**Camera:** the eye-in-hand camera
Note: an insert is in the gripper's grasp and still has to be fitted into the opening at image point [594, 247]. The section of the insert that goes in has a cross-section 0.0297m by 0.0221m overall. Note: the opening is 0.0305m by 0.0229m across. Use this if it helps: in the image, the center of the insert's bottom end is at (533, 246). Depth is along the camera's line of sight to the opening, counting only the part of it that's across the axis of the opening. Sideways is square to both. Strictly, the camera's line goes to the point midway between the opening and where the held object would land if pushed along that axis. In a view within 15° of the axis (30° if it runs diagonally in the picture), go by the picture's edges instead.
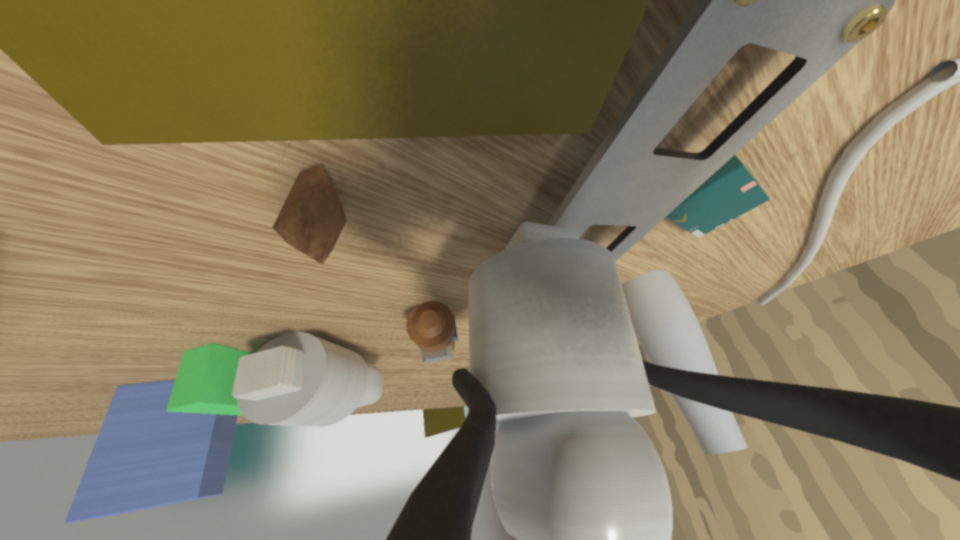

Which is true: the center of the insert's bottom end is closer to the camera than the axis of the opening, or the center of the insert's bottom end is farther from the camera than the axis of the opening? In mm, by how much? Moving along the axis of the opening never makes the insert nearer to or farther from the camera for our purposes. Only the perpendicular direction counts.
22.4 mm closer
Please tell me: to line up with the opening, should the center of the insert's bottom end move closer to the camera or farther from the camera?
farther
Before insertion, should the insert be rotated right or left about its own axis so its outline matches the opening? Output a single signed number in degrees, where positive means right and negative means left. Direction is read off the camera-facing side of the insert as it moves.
-2
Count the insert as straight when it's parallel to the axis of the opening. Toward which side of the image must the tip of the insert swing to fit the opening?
Left
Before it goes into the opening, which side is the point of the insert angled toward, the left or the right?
It's angled toward the right.
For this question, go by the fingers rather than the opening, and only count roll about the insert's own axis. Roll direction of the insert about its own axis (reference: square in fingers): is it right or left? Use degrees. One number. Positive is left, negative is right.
0
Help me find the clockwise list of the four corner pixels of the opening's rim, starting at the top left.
(590, 224), (638, 226), (596, 266), (555, 266)
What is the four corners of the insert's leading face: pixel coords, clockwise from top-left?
(523, 221), (576, 230), (541, 267), (496, 261)
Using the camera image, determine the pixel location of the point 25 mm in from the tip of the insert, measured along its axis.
(541, 306)
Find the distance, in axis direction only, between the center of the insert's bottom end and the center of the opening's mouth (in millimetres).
2.4
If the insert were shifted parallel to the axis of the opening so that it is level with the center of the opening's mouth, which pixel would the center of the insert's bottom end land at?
(531, 241)
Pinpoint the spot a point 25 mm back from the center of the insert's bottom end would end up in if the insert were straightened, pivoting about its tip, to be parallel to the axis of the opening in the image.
(551, 305)
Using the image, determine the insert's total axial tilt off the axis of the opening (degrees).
9
